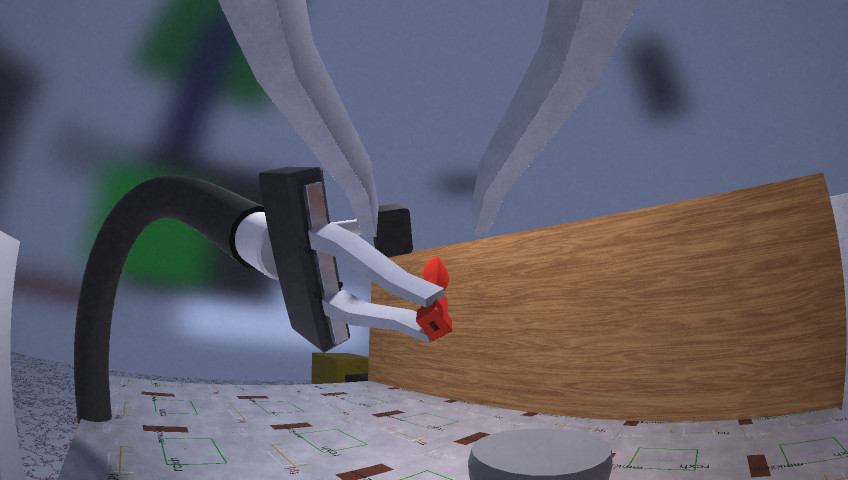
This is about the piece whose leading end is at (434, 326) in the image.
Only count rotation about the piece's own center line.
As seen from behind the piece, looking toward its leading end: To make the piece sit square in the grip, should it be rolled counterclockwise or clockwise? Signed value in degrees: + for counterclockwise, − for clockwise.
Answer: 30
